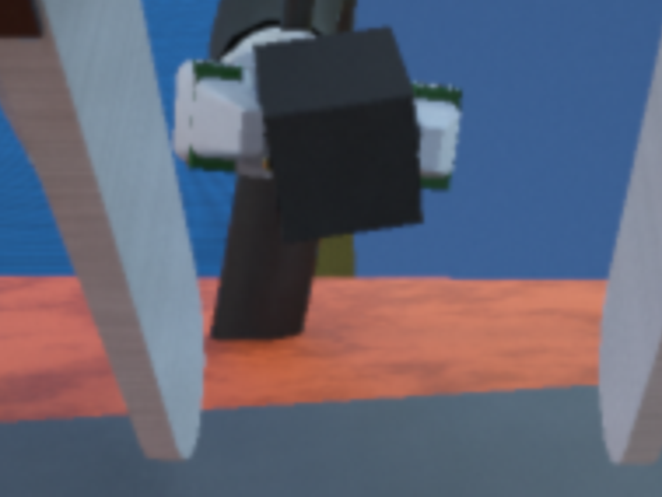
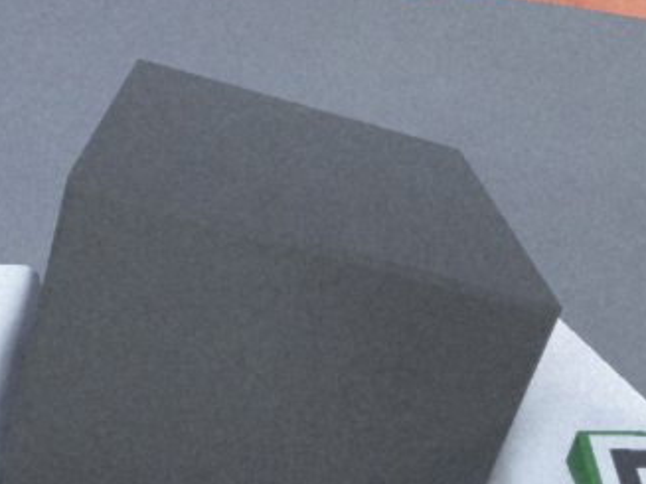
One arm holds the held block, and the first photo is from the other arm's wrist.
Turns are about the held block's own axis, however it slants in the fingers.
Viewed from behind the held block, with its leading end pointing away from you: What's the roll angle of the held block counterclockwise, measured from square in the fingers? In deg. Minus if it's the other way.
-15
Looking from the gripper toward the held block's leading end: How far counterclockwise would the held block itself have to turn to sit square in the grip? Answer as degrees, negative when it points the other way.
+15
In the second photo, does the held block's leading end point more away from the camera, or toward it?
Away
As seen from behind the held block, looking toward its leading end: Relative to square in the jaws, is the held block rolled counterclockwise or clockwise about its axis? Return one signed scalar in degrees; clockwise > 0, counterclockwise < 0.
+15
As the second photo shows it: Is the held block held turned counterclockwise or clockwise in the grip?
Clockwise
